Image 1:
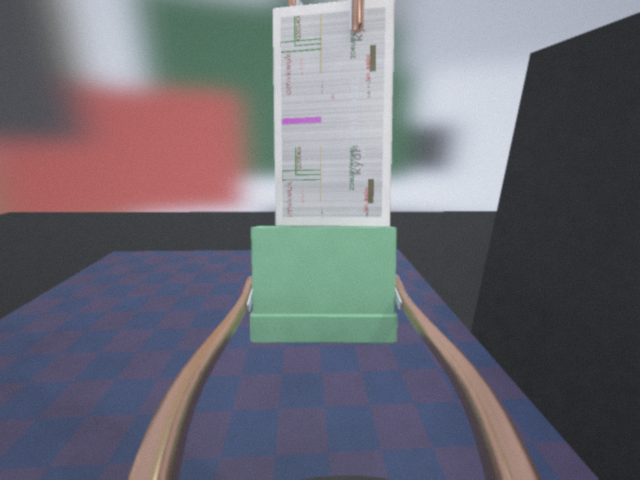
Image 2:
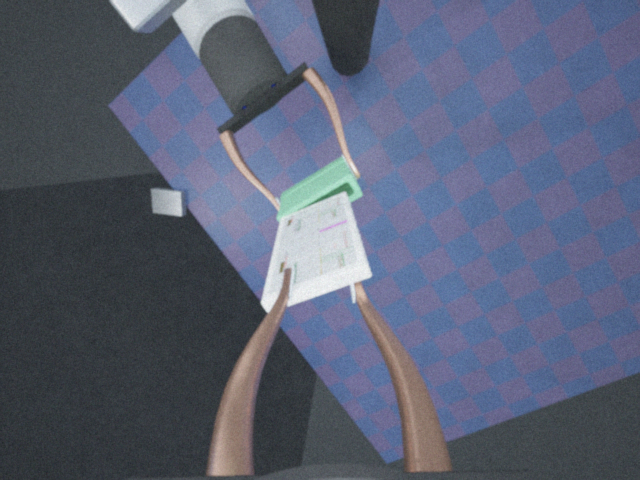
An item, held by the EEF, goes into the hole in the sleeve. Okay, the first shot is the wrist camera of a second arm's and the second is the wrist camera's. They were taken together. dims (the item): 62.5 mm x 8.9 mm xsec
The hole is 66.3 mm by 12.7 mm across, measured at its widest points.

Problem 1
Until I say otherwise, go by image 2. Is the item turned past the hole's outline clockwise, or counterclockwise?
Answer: clockwise
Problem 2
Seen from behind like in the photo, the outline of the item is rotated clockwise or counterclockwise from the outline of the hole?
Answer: clockwise
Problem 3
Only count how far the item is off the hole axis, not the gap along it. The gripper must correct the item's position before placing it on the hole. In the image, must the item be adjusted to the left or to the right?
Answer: To the right
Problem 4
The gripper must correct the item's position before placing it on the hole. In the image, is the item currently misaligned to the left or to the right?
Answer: To the left
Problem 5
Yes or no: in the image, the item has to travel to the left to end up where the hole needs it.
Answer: No
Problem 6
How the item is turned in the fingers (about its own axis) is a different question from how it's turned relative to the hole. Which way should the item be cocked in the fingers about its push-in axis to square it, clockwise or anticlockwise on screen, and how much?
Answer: clockwise, 24°
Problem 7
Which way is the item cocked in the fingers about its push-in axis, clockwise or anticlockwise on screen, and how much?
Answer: anticlockwise, 24°
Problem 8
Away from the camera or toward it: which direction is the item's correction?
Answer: Toward the camera.
